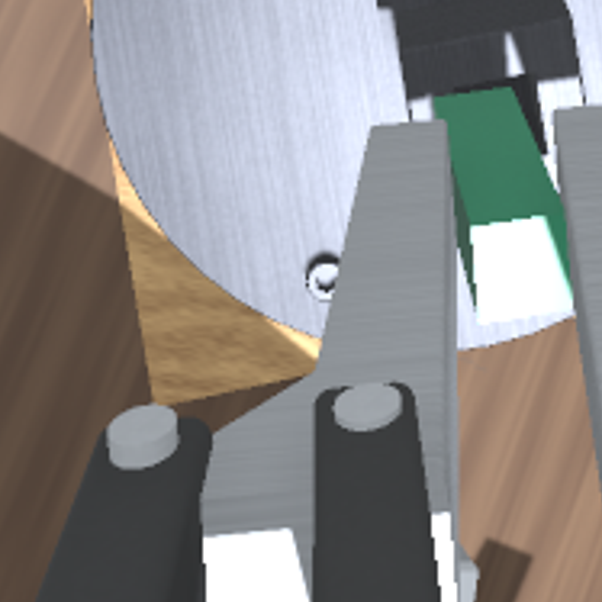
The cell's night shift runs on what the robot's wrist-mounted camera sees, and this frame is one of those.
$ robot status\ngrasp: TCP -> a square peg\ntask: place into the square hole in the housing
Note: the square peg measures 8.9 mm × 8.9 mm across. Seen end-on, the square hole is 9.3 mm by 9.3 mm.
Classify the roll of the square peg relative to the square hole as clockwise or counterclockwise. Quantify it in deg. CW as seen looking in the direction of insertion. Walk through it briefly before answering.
Across its tip, its midline runs from (435, 137) to (514, 126)
Matched to the square hole, that would run from (436, 141) to (513, 122)
So it's rolled about 5° clockwise
=> 5° clockwise
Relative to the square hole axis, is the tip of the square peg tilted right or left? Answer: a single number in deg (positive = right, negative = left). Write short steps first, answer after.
Tip at (475, 131)
30 mm back along its center line: (520, 261)
If it were straight, that would be at (499, 264)
The difference has a component of 21.1 px right
At about 10.86 px/mm, that's 21.1 / 10.86 = 1.9 mm
Its tail end leans asin(1.9 / 30) = 4° that way, so its tip points left
=> -4
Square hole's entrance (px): (500, 121)
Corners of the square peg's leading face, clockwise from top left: (432, 97), (511, 86), (517, 165), (438, 177)
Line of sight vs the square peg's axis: 23°
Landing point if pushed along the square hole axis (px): (474, 126)
